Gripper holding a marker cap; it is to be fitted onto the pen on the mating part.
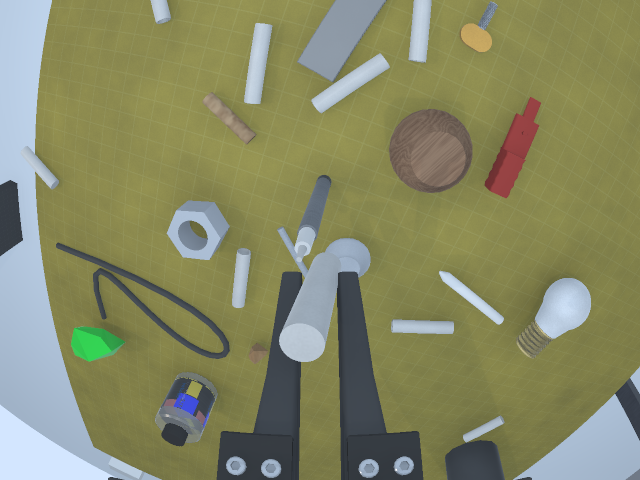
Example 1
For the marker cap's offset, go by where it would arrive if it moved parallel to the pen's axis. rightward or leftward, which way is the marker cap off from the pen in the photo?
rightward
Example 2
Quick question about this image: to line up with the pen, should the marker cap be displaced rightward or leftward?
It should be displaced leftward.
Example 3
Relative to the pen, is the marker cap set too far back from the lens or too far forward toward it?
Too far forward toward the lens, 7.1 mm.
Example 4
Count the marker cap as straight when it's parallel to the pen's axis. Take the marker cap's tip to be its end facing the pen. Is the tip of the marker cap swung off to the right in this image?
Yes.
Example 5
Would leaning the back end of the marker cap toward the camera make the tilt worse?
Yes
